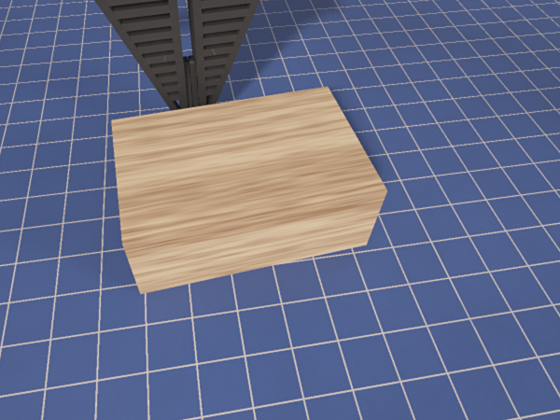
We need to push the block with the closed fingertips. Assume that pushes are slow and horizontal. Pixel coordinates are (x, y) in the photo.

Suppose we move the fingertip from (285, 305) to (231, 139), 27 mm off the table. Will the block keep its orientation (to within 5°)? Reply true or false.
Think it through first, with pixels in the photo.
In the photo, it goes mostly up.
The center of mass is at (240, 183). Projected to the push's height, it's at (240, 166).
The push's line passes through the center of mass.
Pushing up, through the center of mass, slides it with almost no turn.
Answer: true
